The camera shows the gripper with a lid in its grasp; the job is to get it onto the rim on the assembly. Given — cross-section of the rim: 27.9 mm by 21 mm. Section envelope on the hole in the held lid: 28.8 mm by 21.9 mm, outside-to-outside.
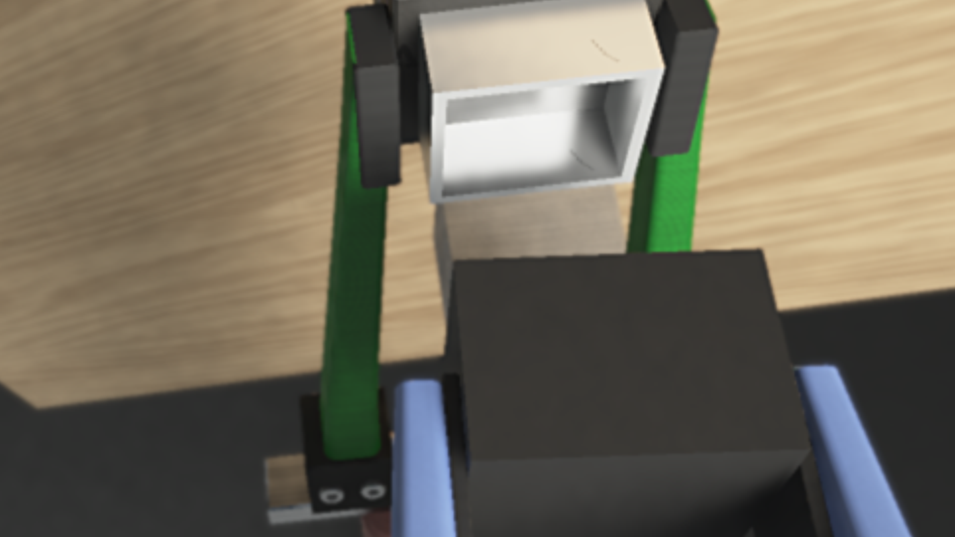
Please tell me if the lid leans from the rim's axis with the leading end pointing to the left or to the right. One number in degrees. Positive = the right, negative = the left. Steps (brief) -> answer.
Leading end at [586, 320]
20 mm back along its center line: [609, 475]
If it were straight, that would be at [621, 476]
The difference has a component of 10.9 px to the left
At about 9.49 px/mm, that's 10.9 / 9.49 = 1.1 mm
Its tail end leans asin(1.1 / 20) = 3° that way, so its leading end points to the right
Answer: +3
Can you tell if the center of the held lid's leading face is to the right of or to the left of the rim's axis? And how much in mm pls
0.9 mm right
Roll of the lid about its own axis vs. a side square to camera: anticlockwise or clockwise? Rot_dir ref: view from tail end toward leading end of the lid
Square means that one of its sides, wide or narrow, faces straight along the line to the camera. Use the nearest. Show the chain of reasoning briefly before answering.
Across its leading end, its midline runs from [445, 325] to [727, 315]
Square to the camera, that would run from [448, 344] to [733, 295]
So it's rolled about 14° clockwise
Answer: Clockwise
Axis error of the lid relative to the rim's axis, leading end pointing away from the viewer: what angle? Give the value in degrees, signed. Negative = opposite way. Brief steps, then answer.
If it were straight, the lid would be seen about 60° from end-on
It's seen about 57° from end-on
Its tail end leans 60 - 57 = 3° toward the viewer, so its leading end points away from the viewer
Answer: +3
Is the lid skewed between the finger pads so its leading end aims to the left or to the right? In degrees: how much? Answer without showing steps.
0 degrees
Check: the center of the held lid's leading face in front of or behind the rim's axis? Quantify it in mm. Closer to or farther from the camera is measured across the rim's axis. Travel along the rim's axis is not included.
2.0 mm in front
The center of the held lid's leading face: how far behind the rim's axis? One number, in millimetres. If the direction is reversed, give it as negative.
-2.0
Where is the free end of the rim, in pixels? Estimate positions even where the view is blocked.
[539, 140]
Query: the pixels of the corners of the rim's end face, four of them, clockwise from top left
[433, 93], [664, 67], [631, 181], [429, 204]
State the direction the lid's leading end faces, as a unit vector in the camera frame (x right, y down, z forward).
[-0.03, -0.90, 0.45]
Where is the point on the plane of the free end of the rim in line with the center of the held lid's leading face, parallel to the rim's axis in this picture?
[543, 128]
